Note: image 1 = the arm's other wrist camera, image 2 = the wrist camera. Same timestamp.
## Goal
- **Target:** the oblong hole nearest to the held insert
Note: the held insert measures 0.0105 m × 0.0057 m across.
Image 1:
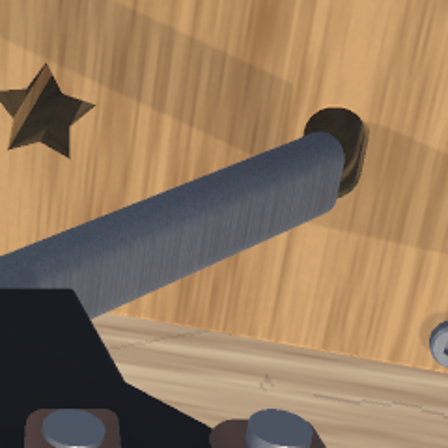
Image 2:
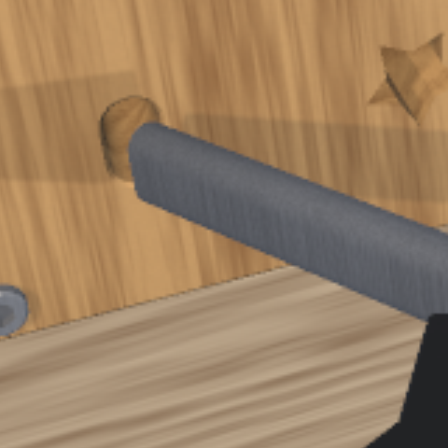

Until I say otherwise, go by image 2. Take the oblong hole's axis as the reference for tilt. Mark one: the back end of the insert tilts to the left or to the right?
right
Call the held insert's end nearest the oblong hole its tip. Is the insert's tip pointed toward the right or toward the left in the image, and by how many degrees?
Toward the left, 34°
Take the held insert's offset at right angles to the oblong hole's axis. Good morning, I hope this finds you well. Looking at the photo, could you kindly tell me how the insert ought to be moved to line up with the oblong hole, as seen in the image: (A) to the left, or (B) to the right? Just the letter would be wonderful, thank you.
A
